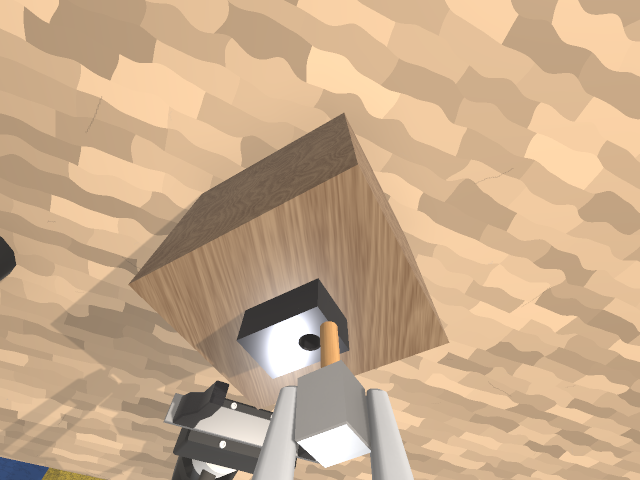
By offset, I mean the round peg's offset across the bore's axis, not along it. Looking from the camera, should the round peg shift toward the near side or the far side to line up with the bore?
Far side

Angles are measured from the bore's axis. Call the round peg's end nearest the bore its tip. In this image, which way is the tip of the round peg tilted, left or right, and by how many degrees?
Left, 2 degrees

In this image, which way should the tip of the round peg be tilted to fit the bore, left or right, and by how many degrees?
Right, 2 degrees

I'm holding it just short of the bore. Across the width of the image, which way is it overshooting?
To the right.

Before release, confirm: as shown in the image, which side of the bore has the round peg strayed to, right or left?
Right

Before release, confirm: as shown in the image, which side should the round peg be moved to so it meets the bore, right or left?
Left
